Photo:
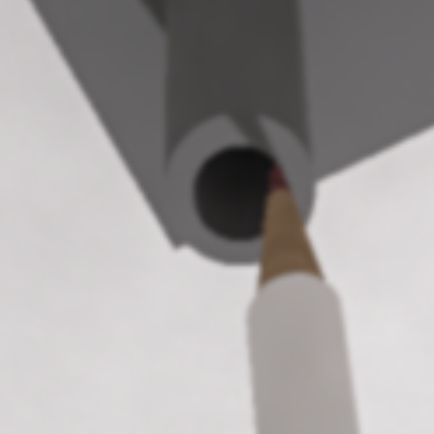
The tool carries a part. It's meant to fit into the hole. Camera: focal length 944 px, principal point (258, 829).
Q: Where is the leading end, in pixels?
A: (277, 168)
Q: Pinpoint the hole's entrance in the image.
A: (240, 195)
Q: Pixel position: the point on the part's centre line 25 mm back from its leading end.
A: (290, 280)
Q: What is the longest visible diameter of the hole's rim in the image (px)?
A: 97
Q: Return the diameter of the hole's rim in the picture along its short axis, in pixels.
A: 96
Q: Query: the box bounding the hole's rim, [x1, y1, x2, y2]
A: [192, 145, 288, 241]
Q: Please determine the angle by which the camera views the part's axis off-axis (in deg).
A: 33
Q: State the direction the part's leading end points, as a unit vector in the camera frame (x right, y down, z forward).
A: [-0.07, -0.92, 0.38]
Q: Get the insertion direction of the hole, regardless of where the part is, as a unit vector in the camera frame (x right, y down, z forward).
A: [-0.03, -0.92, 0.38]
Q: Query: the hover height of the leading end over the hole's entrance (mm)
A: 0.2
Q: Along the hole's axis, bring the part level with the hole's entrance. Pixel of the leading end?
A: (277, 167)
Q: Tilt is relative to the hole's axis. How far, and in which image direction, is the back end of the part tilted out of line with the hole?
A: 2° to the right
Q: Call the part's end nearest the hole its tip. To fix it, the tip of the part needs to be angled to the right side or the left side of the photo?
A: It needs to be angled to the right side.
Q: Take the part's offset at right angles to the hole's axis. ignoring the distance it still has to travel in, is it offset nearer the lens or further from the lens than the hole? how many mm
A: nearer the lens, 4.0 mm
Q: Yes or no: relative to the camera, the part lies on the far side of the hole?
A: No
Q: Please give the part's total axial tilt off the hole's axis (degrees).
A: 2
